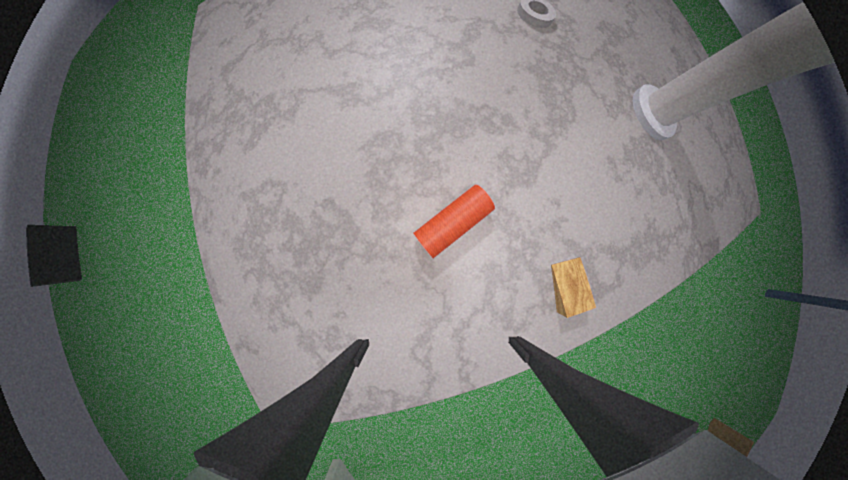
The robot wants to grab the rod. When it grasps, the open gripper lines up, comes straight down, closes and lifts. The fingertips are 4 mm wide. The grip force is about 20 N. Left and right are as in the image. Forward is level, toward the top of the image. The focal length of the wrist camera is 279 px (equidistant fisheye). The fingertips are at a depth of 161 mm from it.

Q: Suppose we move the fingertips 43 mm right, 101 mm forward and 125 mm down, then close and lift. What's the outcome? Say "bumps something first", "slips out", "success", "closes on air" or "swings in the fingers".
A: slips out
